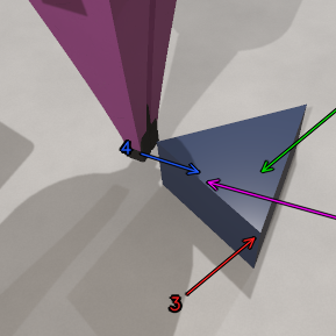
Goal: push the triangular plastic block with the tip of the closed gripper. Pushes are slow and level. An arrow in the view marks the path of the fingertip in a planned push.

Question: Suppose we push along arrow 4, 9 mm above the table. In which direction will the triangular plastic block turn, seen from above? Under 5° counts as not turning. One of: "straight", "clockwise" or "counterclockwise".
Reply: counterclockwise
